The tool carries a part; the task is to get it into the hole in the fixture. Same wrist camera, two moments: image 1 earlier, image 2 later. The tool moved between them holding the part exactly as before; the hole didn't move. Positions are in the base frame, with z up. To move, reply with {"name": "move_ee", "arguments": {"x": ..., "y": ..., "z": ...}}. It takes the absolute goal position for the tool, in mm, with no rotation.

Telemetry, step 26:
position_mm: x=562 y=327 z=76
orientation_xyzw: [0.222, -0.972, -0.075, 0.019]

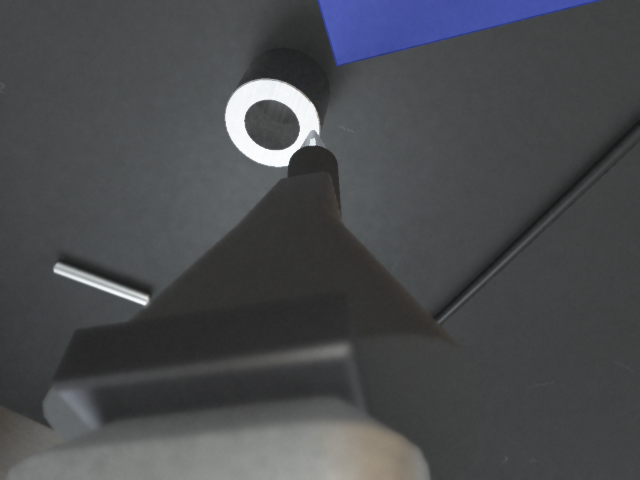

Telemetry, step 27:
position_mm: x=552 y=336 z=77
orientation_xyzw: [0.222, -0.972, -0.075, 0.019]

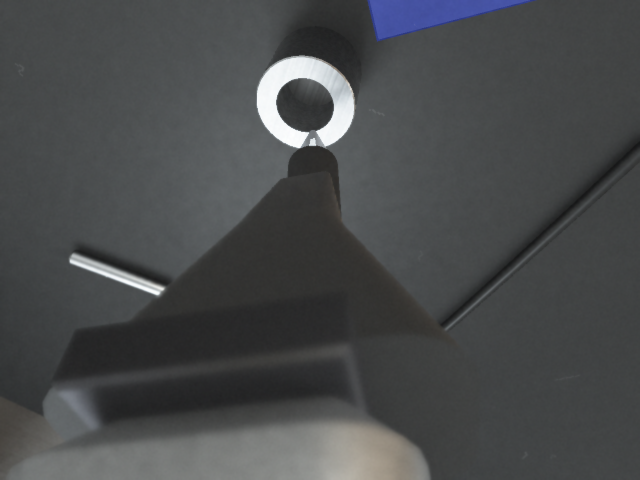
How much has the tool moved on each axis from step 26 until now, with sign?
x=-10 y=9 z=1
